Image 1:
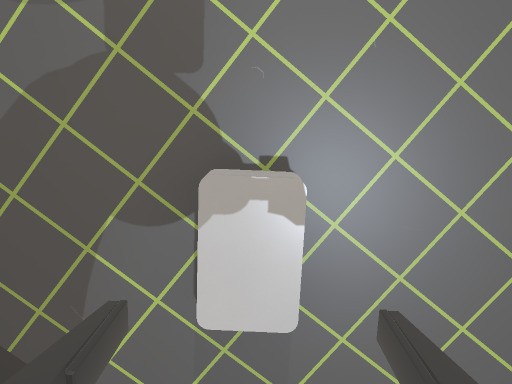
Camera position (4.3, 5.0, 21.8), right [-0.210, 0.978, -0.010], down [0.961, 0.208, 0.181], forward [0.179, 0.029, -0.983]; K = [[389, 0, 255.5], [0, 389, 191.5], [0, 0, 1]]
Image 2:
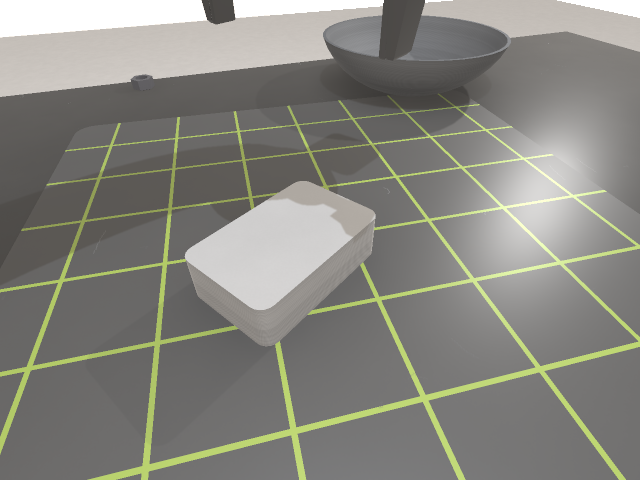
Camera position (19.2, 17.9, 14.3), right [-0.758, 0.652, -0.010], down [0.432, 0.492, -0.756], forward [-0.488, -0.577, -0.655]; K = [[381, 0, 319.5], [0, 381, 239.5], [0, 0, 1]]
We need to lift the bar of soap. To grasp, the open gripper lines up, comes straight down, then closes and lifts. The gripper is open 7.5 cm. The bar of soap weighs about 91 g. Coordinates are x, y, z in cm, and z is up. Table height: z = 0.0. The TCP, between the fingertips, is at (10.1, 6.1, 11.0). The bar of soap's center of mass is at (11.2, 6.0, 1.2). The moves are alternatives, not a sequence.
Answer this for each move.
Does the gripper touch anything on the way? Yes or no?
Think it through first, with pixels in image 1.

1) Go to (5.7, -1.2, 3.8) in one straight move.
Path of the gripper's tip: (252, 319) to (119, 122)
Height above the table: 11.0 cm to 3.8 cm
Nothing is in the way.
Answer: No

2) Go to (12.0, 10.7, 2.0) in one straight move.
Path of the gripper's tip: (252, 319) to (332, 284)
Height above the table: 11.0 cm to 2.0 cm
After 9.8 cm, a finger hits the bar of soap at (259, 274).
Answer: Yes

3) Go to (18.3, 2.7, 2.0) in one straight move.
Path of the gripper's tip: (252, 319) to (166, 358)
Height above the table: 11.0 cm to 2.0 cm
Nothing is in the way.
Answer: No
